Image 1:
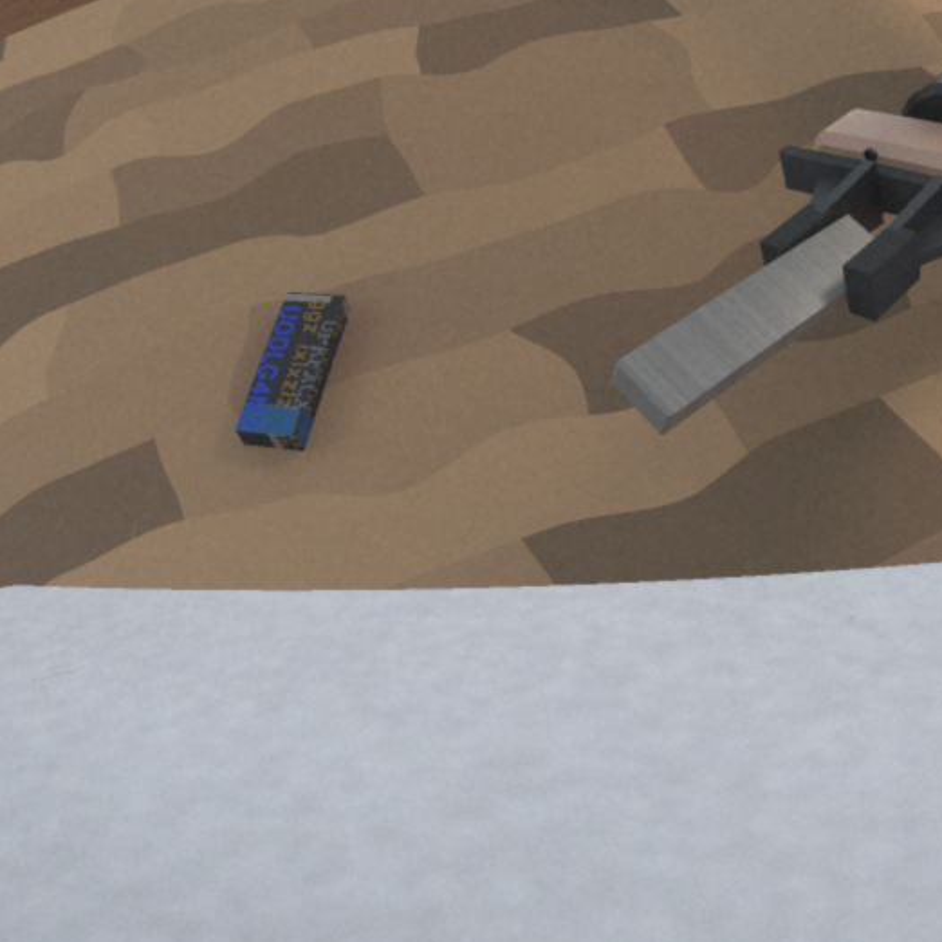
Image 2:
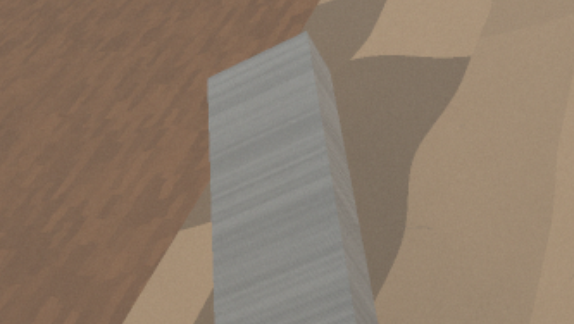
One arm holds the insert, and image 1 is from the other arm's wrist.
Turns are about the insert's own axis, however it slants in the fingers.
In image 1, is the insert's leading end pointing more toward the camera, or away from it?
Toward
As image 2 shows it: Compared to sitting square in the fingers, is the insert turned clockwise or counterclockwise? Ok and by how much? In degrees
Counterclockwise, 31°
